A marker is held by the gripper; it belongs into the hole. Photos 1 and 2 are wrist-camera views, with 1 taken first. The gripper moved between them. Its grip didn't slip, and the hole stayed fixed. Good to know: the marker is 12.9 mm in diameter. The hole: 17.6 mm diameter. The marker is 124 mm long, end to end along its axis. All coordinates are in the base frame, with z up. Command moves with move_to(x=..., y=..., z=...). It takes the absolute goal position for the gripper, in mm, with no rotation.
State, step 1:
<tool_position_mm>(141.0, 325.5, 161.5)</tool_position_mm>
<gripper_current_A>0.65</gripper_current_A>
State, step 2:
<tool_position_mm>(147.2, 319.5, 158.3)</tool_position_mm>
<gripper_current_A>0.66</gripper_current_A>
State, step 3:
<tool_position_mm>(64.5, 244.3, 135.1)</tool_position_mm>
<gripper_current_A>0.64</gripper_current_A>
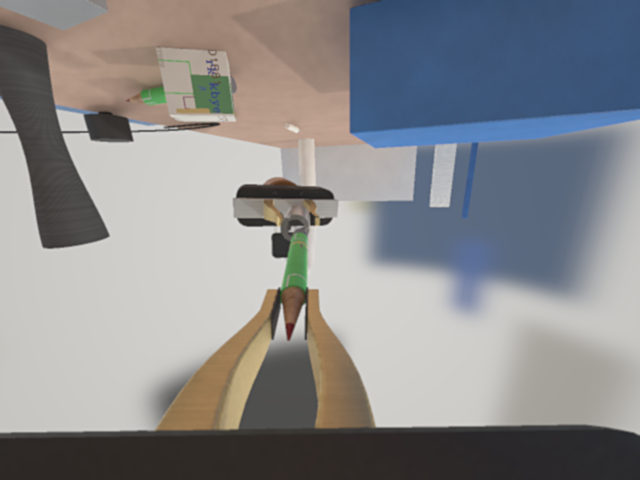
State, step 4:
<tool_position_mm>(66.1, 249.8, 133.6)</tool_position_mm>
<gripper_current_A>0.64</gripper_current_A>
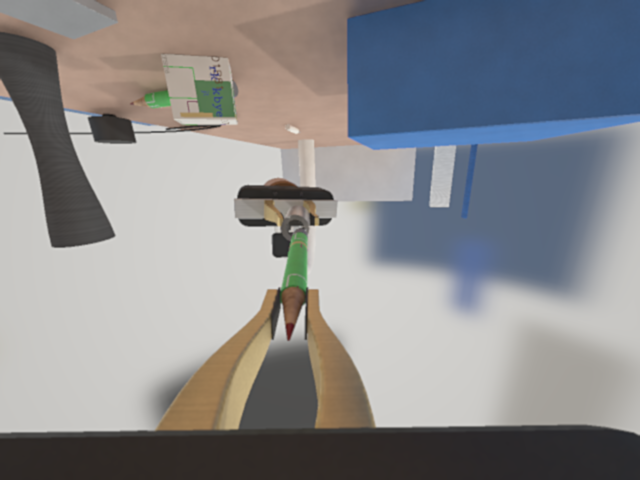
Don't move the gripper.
move_to(x=66.1, y=249.8, z=133.6)

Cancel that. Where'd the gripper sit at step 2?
(147.2, 319.5, 158.3)

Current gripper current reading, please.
0.64 A
